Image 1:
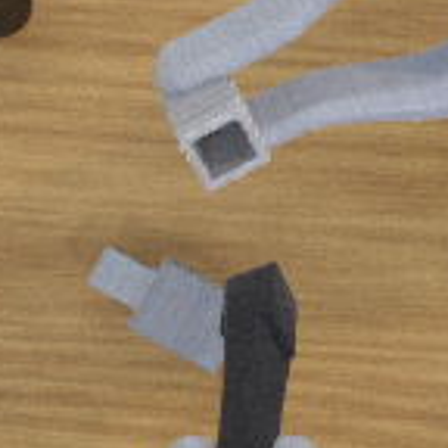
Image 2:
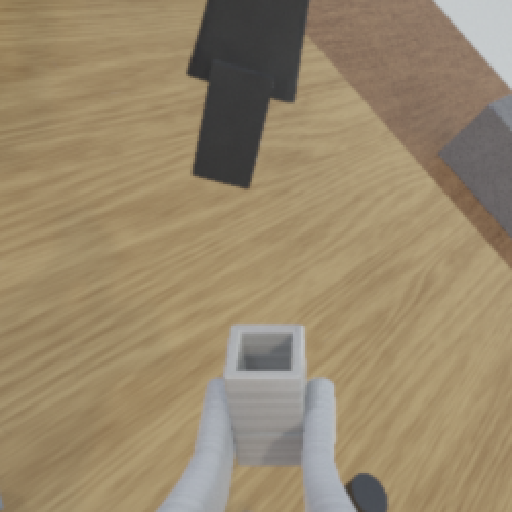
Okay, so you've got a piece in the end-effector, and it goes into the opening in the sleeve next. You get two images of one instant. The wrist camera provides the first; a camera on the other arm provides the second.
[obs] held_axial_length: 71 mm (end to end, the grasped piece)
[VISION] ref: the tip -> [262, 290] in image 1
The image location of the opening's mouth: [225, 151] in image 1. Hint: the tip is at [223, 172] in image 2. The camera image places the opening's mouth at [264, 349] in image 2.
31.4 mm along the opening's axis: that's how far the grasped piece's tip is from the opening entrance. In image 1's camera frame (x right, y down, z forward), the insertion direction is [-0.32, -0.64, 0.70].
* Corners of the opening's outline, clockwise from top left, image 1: [190, 144], [237, 120], [259, 158], [213, 182]
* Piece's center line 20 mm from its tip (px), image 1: [255, 361]
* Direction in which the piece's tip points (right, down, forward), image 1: [-0.04, -0.53, 0.85]
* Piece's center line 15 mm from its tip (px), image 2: [245, 67]
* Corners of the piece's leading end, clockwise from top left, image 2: [200, 156], [253, 169], [247, 190], [192, 176]
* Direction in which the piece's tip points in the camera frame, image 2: [-0.27, 0.83, 0.49]
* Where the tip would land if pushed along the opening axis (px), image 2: [243, 333]
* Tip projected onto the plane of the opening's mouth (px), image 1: [216, 177]
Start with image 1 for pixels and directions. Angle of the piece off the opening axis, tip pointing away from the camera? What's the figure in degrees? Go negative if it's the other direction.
15
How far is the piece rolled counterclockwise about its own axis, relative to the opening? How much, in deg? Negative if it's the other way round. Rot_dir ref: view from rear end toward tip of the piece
-2
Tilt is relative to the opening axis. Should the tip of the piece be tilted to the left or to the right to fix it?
The tip should be tilted to the left.
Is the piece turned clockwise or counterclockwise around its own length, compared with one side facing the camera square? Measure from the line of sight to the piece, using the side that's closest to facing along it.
Counterclockwise
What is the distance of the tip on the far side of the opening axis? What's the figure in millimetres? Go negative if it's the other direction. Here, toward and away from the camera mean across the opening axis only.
4
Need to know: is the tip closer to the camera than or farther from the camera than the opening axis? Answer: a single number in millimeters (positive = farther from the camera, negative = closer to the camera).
4
